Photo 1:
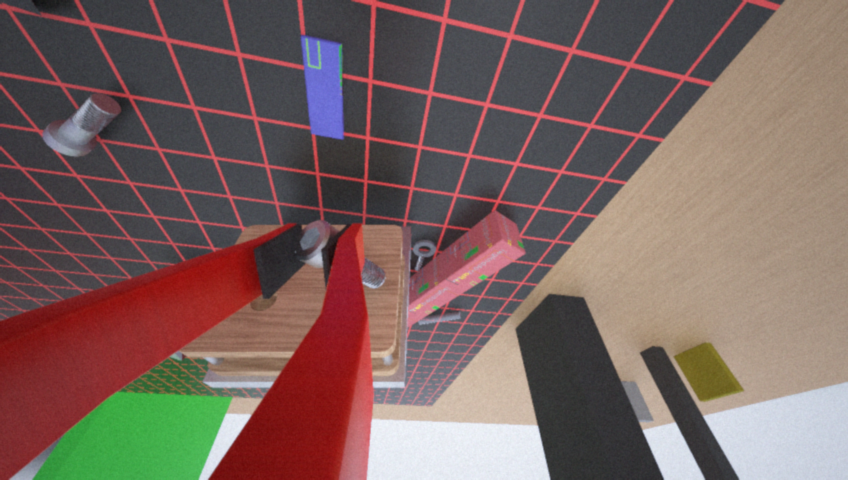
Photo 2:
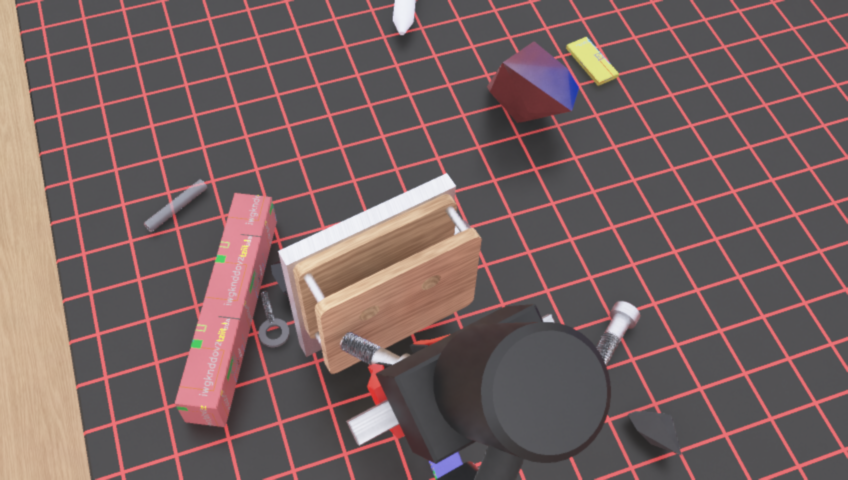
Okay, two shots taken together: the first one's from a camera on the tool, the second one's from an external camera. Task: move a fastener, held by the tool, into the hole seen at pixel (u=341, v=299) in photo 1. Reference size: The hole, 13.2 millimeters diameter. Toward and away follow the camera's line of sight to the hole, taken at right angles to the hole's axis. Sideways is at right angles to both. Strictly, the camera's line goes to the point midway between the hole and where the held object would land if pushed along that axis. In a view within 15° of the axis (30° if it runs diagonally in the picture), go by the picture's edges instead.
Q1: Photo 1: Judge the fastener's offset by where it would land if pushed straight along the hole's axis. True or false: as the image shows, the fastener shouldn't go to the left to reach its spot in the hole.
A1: False
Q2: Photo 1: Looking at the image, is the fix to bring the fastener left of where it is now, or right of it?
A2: The fix is to bring it left.
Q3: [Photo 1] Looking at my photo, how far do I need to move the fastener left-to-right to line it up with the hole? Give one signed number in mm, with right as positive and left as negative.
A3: -20.6 mm
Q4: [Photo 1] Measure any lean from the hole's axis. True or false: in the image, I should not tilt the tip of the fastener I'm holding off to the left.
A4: False
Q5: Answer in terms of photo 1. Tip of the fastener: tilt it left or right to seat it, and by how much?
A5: Left by 29°
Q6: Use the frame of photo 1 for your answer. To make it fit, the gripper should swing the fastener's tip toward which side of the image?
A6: Left
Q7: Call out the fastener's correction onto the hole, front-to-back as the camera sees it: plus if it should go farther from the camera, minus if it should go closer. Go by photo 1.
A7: -3.1 mm
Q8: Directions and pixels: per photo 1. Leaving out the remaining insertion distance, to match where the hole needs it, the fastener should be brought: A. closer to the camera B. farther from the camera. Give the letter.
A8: A
